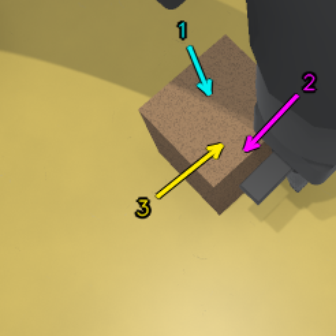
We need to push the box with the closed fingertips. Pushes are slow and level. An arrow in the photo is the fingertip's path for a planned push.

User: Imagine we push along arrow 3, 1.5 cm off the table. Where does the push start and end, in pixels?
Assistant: From (158, 196) to (220, 145)

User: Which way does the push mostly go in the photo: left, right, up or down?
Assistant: right

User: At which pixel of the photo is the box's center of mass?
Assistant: (222, 132)

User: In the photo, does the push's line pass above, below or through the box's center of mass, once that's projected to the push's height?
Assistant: Through it

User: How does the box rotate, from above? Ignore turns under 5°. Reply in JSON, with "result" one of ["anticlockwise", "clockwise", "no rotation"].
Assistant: {"result": "no rotation"}
